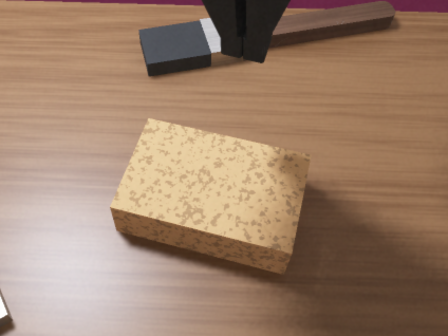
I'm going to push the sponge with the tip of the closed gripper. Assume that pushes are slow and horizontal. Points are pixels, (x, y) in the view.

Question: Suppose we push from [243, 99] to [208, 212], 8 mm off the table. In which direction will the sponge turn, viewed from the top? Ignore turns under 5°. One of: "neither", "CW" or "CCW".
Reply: neither
